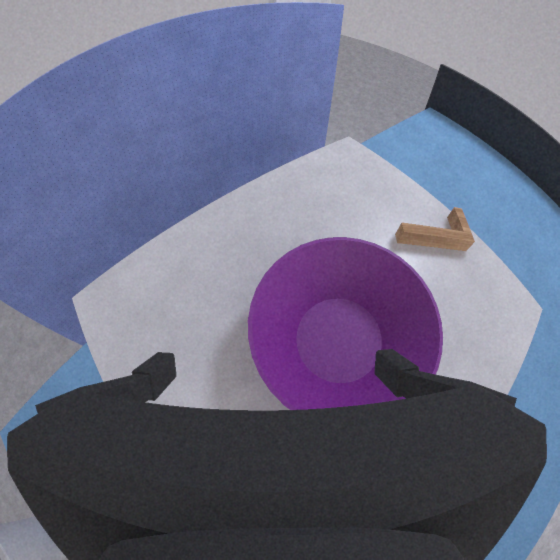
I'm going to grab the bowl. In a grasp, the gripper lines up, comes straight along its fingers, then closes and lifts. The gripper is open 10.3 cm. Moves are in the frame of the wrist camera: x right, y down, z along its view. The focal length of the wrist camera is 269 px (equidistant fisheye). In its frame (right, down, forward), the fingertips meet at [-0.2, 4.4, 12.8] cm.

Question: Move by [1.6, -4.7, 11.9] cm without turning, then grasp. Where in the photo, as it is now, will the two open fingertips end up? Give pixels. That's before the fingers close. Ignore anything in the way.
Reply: [238, 276] and [348, 275]

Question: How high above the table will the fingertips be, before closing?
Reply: 3.2 cm

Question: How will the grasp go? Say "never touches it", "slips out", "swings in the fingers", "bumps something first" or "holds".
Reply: swings in the fingers

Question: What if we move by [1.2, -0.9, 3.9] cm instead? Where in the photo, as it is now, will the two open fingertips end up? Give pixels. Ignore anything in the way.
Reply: [215, 334] and [373, 331]

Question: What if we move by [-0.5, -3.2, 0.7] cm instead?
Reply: [169, 302] and [364, 300]
